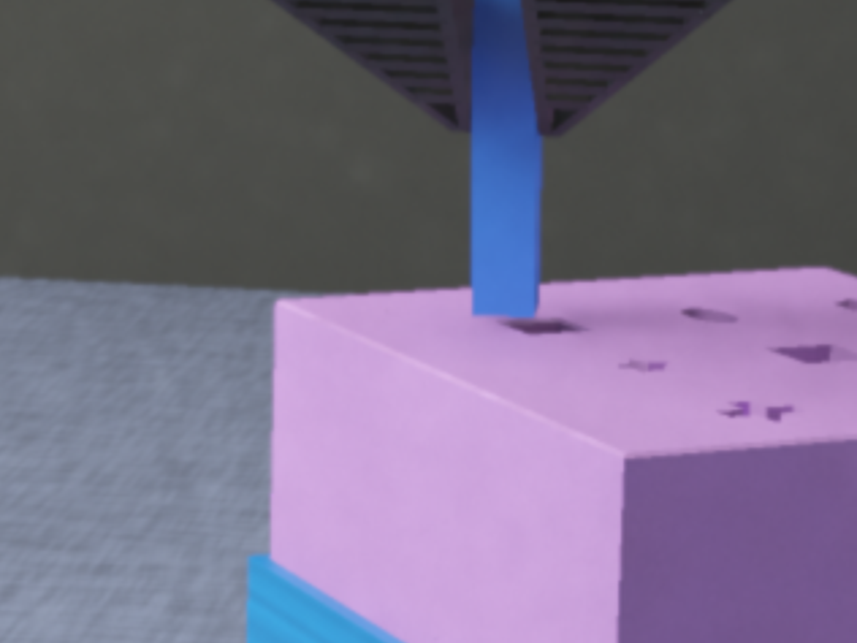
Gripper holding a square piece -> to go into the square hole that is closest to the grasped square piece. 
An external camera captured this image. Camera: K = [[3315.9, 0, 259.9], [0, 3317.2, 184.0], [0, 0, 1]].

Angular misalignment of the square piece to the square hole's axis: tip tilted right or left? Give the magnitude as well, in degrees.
2 deg right
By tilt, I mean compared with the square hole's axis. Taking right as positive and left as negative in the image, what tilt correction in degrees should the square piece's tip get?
-2°
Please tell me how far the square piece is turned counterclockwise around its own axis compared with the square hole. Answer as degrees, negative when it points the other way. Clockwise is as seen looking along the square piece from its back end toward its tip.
-33
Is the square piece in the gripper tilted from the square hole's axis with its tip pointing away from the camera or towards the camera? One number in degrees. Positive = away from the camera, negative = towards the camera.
2
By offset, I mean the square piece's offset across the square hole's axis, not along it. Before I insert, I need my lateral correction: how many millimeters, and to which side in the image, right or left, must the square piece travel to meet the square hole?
5.1 mm, right
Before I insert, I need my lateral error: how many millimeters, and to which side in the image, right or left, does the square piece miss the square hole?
5.1 mm, left
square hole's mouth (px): [543, 326]
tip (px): [505, 309]
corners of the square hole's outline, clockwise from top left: [499, 322], [557, 318], [588, 330], [530, 334]
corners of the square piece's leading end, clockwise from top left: [478, 302], [539, 303], [534, 317], [471, 315]
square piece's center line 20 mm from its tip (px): [506, 162]
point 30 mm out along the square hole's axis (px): [551, 102]
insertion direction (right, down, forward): [-0.02, 0.99, 0.15]
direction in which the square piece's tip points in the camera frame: [0.01, 0.98, 0.18]
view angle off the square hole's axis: 79 deg
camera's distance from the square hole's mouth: 44.3 cm
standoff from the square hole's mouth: 2.0 mm
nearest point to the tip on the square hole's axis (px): [544, 311]
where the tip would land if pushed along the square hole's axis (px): [505, 324]
